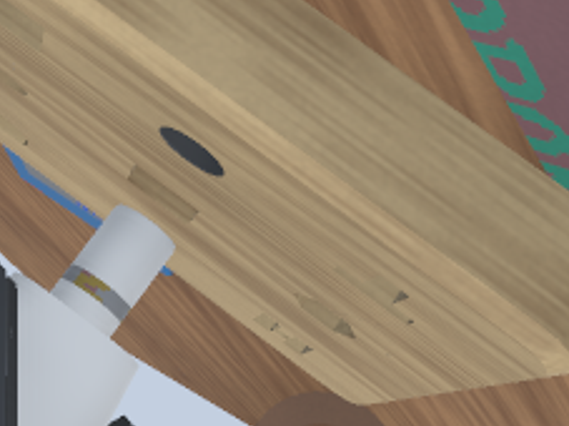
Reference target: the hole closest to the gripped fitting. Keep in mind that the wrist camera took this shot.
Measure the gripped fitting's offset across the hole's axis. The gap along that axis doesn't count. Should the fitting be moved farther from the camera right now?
No

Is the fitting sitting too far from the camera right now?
Yes

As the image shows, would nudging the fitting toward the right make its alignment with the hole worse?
Yes
